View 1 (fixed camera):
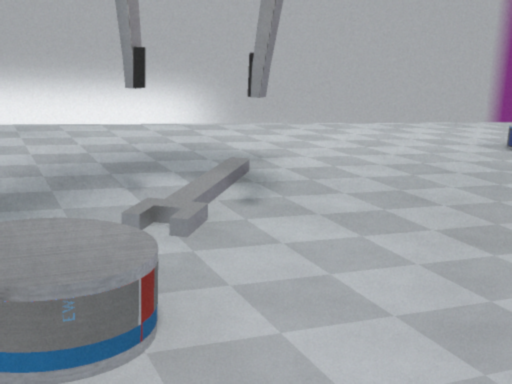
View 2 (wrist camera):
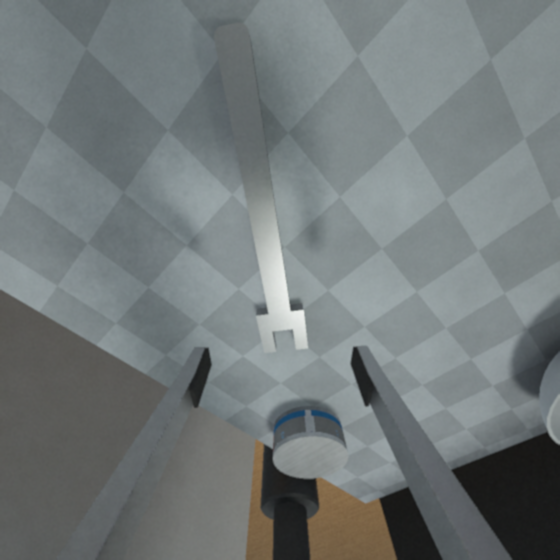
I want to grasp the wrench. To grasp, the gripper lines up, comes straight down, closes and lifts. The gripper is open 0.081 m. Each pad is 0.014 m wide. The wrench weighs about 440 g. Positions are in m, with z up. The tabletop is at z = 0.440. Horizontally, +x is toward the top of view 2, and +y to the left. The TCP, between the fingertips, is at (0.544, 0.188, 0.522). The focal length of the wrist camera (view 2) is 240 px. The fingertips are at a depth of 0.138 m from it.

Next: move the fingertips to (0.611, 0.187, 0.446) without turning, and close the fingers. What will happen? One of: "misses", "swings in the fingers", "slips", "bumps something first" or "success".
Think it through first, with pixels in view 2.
Open fingertips: (226, 211) and (337, 210)
Their height above the table: 0.006 m
Way in: clear.
The fingers overlap it by 0.005 m from their tips.
Width at the pads: 0.018 m
Once gripped, the pads press on it head-on.
Weight: about 440 g
Center of mass: (268, 245), 0.027 m horizontally from the middle of where it's gripped
The pads can hold that.
Answer: success
